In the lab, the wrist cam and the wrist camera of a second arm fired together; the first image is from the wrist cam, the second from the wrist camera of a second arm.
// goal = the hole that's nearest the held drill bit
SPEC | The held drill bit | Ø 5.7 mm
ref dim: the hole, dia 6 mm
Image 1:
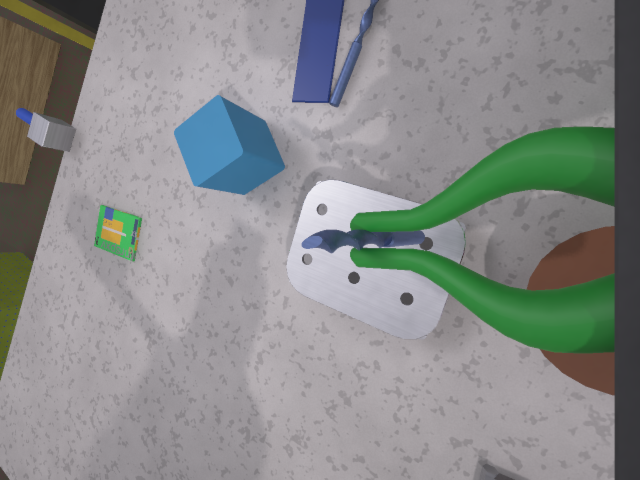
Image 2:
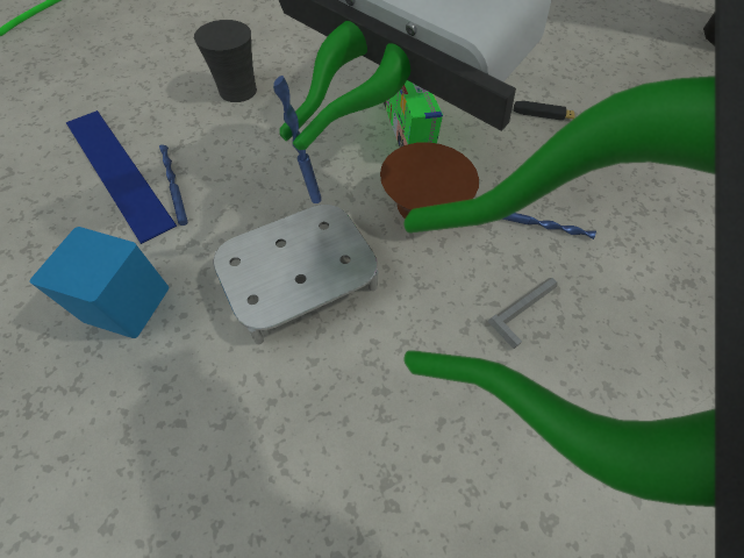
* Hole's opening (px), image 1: (426, 243)
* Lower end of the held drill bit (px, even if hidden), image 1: (418, 236)
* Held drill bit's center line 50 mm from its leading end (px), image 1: (361, 239)
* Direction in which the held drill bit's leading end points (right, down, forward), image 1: [0.55, -0.02, 0.84]
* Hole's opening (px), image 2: (323, 225)
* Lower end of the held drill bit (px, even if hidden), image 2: (316, 199)
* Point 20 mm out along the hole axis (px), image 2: (321, 201)
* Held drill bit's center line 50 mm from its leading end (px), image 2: (294, 129)
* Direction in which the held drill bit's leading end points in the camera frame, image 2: [0.07, 0.39, 0.92]
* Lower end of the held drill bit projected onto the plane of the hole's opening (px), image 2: (319, 223)
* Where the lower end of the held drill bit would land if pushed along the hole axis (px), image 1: (424, 236)
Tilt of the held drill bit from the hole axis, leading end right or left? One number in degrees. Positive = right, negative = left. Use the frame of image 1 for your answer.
9
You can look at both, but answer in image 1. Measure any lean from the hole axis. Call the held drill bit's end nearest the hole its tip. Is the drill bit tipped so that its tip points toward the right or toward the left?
Its tip points toward the right.
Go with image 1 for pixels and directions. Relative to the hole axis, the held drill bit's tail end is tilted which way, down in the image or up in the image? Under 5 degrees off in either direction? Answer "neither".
neither
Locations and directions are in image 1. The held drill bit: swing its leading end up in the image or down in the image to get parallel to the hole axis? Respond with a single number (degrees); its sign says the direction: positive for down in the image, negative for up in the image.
1
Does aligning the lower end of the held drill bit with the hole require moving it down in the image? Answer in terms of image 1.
Yes
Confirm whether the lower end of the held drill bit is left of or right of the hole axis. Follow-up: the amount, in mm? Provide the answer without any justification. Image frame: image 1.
Left, 0.6 mm
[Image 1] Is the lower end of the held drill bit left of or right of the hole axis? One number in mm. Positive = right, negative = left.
-0.6
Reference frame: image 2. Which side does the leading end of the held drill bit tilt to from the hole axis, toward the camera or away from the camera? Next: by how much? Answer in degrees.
Away, 6 degrees
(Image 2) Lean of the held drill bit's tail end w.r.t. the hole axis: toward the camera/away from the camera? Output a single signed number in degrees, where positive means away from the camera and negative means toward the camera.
-6
